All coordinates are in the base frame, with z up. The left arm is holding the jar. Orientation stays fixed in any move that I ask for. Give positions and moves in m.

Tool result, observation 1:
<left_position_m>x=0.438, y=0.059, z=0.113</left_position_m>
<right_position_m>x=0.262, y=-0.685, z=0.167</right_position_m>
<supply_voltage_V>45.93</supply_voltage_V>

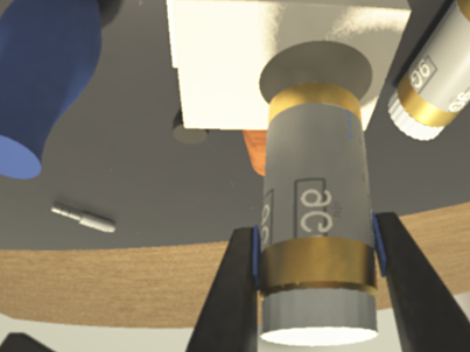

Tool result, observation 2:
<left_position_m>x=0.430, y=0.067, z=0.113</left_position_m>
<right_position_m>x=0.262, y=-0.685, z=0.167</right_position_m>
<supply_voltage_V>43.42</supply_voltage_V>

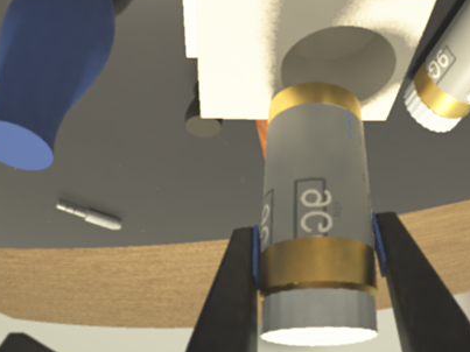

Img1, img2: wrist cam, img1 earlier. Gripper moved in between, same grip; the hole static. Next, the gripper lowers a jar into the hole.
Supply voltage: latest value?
43.42 V

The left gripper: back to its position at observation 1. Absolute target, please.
x=0.438, y=0.059, z=0.113
